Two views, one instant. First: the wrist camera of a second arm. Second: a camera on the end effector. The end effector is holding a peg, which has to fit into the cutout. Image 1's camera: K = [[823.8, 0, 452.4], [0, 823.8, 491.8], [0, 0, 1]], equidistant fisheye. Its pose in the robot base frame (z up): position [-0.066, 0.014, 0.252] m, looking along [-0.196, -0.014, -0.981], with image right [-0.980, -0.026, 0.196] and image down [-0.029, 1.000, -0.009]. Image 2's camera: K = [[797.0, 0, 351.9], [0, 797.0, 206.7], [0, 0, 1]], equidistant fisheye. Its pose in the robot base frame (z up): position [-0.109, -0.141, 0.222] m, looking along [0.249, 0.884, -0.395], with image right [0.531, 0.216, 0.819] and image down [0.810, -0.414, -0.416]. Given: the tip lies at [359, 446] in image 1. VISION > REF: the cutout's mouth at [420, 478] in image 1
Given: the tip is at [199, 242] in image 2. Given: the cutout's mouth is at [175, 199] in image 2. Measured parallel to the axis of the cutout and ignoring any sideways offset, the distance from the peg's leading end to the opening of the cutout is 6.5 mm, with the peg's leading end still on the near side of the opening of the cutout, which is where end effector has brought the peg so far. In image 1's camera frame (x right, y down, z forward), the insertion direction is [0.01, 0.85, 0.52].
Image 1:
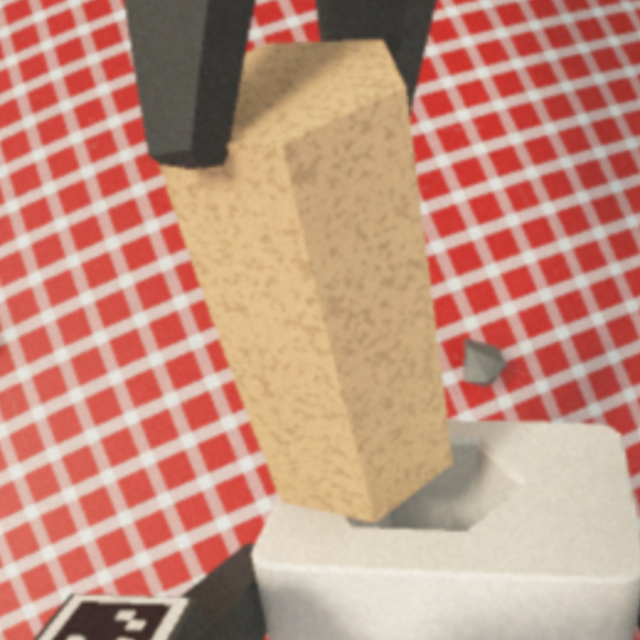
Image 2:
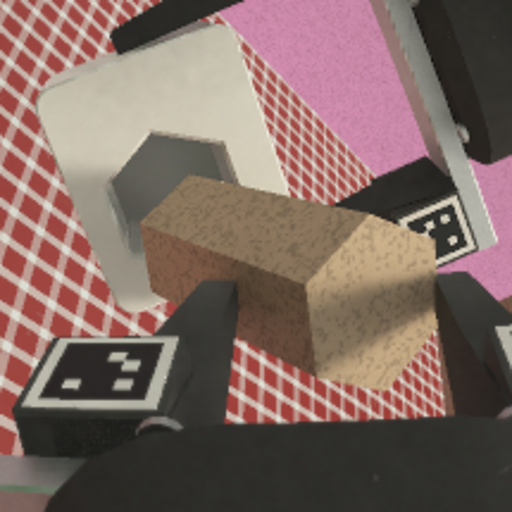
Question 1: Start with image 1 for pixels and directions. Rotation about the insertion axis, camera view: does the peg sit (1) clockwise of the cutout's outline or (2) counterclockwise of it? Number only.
1

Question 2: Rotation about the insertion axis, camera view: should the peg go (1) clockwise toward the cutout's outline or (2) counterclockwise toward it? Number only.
2

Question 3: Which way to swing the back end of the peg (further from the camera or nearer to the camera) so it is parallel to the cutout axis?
further

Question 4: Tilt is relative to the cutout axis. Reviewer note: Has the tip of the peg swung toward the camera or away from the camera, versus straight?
The tip has swung 20° away from the camera.

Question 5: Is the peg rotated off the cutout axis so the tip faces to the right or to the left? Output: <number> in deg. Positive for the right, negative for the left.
6

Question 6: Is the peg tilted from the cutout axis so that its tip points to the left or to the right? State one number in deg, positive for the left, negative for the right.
-6
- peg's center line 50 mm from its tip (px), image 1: [294, 175]
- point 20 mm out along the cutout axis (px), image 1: [416, 366]
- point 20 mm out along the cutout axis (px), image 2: [185, 223]
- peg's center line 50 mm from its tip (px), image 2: [333, 290]
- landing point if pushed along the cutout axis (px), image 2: [195, 234]
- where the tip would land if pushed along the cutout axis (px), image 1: [362, 481]

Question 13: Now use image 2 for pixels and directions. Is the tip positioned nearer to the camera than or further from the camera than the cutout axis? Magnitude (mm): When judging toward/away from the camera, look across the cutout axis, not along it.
further, 9.6 mm

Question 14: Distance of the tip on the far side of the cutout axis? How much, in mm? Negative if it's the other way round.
9.6
